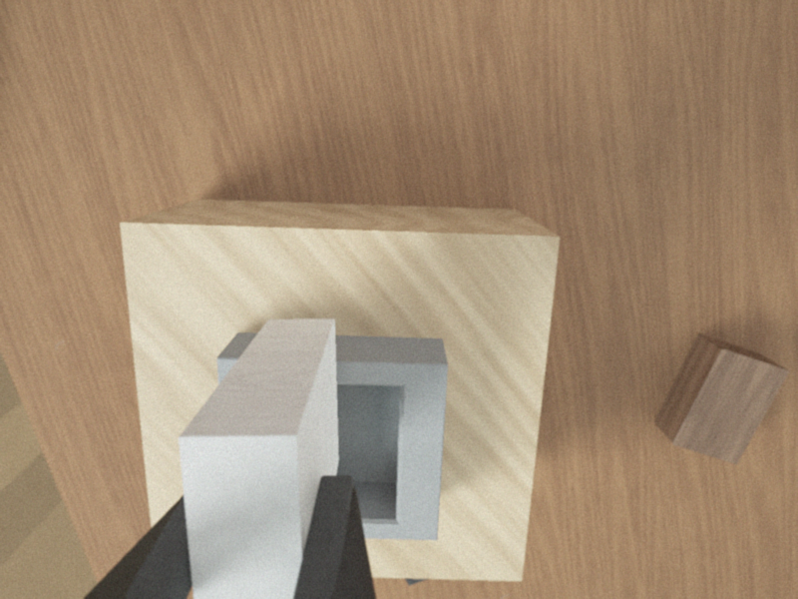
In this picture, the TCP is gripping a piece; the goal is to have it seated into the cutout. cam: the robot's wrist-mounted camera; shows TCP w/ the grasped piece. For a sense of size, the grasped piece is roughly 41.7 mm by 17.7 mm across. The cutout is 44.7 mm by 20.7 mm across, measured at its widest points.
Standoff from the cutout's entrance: 4 mm
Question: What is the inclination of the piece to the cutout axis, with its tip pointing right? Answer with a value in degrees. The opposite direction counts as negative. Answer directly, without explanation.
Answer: -1
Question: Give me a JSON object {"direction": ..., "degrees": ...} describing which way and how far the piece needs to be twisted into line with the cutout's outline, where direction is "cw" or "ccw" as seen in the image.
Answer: {"direction": "cw", "degrees": 2}
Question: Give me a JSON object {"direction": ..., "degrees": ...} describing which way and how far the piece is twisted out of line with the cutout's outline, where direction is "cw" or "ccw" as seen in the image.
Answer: {"direction": "ccw", "degrees": 2}
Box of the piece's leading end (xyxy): [268, 318, 338, 460]
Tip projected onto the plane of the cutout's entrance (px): (306, 385)
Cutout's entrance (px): (363, 456)
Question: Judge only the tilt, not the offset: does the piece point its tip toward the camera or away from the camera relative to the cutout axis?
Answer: Away
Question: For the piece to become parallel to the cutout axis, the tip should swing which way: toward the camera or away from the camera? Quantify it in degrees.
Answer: Toward, 3°
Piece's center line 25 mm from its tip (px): (290, 432)
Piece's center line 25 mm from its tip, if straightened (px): (287, 437)
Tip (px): (304, 391)
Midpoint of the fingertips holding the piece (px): (275, 490)
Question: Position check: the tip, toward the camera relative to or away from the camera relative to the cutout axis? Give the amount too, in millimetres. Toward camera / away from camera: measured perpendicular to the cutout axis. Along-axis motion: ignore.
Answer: Toward, 18 mm
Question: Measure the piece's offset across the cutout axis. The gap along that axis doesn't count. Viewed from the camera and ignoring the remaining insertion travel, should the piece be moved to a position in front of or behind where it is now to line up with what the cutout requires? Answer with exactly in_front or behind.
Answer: behind
